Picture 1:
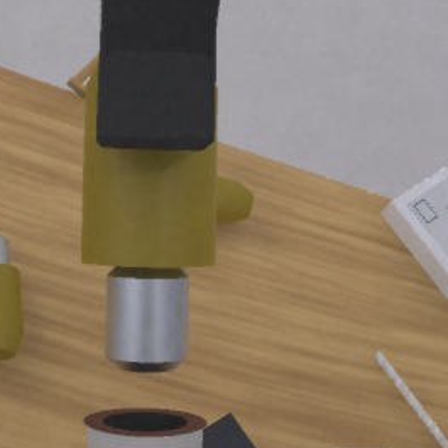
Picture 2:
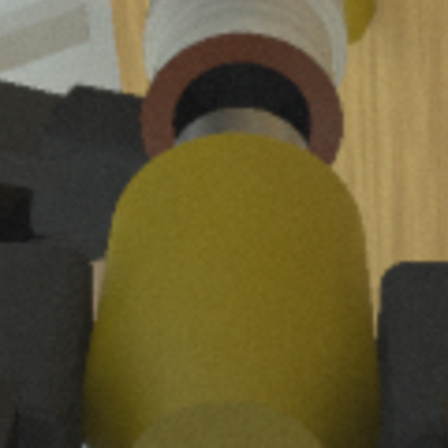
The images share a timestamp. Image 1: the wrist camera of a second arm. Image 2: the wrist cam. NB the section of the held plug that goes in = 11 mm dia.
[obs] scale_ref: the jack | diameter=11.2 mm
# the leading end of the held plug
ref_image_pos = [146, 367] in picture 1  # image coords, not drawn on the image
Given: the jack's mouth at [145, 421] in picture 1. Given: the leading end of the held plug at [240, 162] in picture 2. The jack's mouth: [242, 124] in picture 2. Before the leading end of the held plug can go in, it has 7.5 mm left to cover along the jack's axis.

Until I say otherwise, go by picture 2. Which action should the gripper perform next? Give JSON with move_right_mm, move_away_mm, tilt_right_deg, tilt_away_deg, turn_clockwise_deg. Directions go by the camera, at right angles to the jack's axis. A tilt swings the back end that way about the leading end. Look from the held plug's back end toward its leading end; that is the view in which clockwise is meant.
{"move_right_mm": 0.0, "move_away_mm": 0.0, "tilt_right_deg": 0, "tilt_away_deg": 0, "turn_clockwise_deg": 0}
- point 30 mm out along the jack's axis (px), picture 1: [149, 199]
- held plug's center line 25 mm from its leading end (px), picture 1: [149, 180]
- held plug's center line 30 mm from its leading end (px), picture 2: [233, 358]
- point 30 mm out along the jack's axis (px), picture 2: [234, 301]
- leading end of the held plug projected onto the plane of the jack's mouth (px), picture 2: [242, 124]
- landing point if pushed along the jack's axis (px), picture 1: [145, 421]
